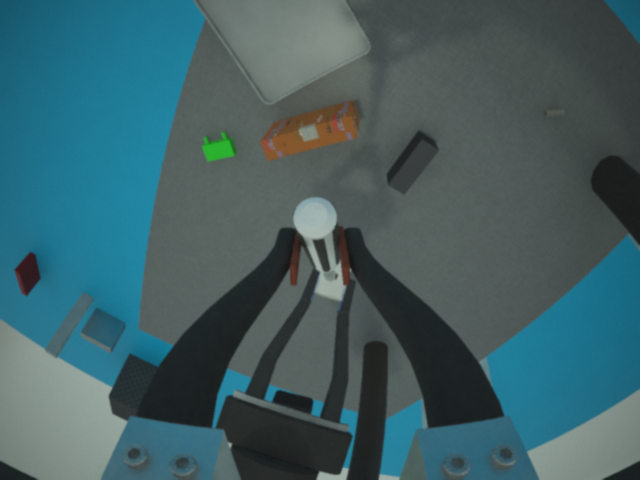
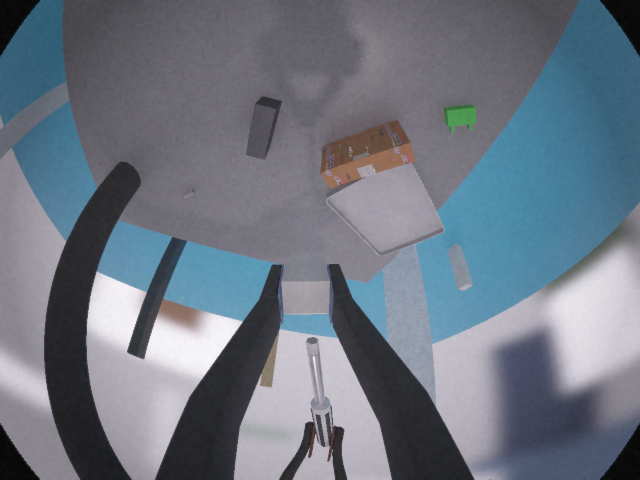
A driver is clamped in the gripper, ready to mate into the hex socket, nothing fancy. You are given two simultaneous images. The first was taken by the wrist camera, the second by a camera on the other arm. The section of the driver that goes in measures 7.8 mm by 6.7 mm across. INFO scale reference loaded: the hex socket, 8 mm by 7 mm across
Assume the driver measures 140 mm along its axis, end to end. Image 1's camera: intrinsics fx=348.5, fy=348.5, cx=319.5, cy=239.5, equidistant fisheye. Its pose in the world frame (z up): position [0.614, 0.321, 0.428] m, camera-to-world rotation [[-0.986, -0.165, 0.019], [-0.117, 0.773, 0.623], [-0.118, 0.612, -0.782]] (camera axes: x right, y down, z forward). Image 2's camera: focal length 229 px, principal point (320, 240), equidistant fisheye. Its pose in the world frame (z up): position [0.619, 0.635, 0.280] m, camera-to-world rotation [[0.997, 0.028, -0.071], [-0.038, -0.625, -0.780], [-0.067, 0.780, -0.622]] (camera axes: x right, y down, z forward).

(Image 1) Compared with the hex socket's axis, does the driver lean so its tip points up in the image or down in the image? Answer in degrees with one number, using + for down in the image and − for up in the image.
1
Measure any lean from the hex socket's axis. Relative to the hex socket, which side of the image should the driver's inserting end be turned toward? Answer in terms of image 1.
Left
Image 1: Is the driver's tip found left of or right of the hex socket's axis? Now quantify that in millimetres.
Left, 4.0 mm
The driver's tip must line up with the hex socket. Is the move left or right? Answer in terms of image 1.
Right
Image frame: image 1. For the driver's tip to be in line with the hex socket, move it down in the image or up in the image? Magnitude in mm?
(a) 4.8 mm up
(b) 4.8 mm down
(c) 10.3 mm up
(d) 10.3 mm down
a
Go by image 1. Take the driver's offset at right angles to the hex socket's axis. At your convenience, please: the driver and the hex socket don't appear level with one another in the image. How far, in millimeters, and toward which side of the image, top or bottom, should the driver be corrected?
Toward the top, 4.8 mm
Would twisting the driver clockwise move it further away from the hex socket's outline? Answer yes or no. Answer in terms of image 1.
No
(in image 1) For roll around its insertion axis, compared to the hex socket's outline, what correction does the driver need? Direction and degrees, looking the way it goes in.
Clockwise 17°
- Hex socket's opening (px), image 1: (333, 275)
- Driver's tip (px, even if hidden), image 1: (330, 277)
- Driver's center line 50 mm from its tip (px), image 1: (326, 264)
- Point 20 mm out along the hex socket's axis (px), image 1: (335, 271)
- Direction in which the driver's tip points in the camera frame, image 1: [0.07, 0.26, 0.96]
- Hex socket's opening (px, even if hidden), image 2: (307, 300)
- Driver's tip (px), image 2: (311, 340)
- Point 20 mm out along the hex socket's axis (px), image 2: (307, 328)
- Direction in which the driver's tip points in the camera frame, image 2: [-0.08, -0.97, -0.23]
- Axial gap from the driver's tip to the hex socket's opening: 24.8 mm
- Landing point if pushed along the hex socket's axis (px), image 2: (311, 305)
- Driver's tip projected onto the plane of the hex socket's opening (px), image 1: (328, 281)
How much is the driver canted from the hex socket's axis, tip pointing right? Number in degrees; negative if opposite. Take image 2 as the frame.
-5
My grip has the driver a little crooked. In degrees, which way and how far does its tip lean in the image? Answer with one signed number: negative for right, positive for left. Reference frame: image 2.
5°
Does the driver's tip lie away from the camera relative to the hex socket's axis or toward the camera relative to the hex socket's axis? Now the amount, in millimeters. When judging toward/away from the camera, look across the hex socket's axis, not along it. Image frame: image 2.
Toward, 5.7 mm
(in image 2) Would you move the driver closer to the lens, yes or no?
No
